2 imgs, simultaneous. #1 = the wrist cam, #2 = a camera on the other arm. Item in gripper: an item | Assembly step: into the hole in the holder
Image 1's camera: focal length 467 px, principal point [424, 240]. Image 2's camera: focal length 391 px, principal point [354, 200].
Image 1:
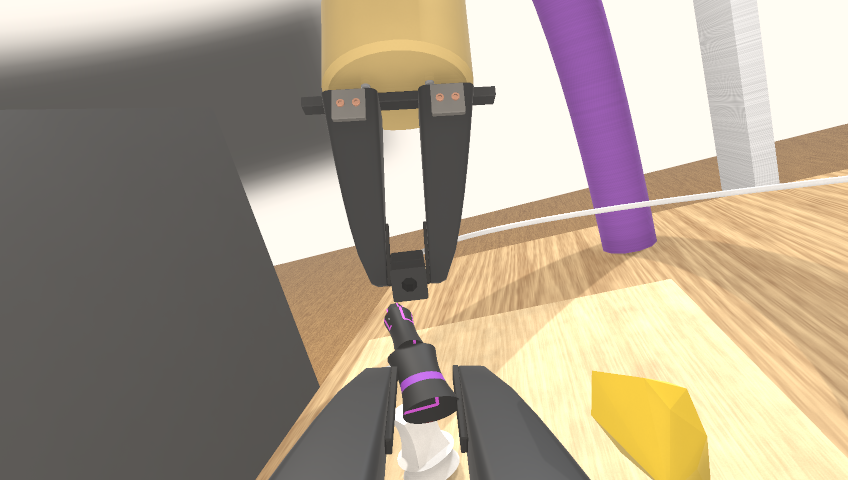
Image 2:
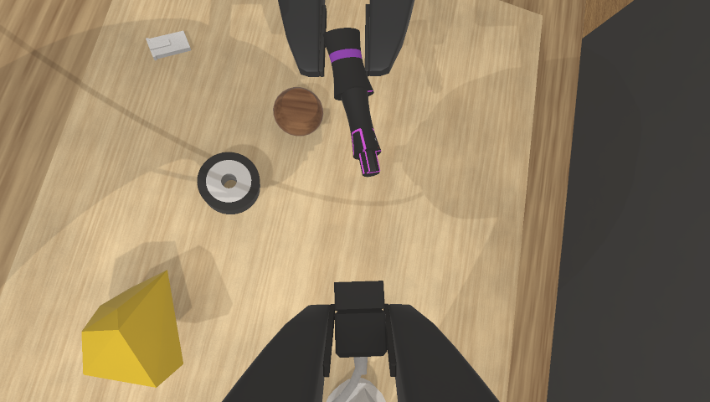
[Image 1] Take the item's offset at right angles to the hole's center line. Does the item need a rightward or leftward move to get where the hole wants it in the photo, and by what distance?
Rightward, 6.7 mm
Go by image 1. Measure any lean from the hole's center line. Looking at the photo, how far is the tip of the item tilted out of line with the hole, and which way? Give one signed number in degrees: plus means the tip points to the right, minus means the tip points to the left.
-9.1°
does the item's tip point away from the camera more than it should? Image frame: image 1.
yes
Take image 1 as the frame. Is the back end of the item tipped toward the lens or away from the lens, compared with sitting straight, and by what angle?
Toward the lens, 2.2°
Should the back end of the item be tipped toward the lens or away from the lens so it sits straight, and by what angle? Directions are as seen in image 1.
Away from the lens, 2.2°
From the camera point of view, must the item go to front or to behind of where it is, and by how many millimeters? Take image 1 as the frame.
To behind, 7.6 mm
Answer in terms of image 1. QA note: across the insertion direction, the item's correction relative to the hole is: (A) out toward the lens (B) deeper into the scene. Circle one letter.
B
